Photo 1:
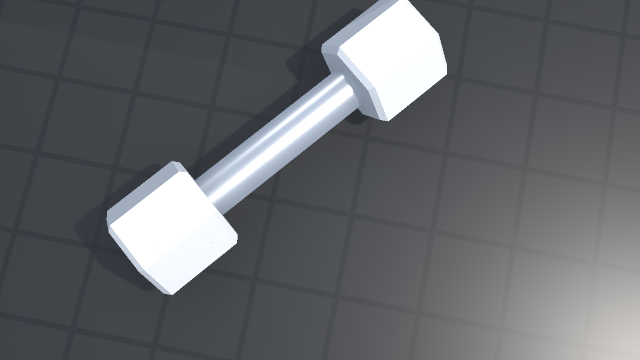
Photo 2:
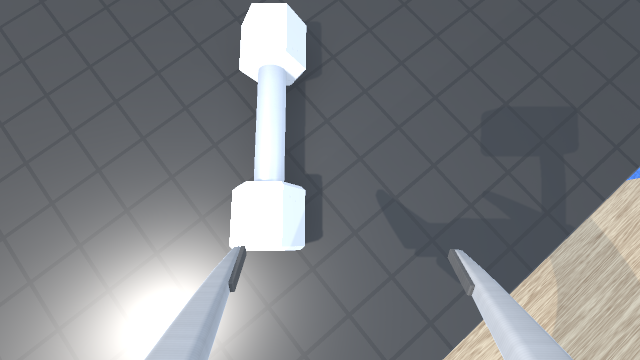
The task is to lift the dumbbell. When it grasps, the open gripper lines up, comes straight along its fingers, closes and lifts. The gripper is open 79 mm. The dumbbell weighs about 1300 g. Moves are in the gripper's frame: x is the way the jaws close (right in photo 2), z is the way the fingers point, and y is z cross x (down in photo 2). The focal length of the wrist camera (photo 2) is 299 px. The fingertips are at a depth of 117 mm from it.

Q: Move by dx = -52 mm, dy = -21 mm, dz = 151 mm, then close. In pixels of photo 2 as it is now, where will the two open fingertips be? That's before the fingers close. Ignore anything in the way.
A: (220, 101) and (318, 102)

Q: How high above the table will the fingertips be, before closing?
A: 37 mm

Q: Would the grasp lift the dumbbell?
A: No

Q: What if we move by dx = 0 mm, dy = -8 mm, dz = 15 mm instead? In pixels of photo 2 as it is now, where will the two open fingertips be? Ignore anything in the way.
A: (252, 210) and (439, 213)

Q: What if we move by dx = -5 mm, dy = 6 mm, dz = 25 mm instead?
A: (249, 223) and (416, 225)

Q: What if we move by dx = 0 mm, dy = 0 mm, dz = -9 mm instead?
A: (240, 267) and (457, 270)

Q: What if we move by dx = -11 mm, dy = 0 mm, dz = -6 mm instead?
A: (213, 260) and (424, 263)
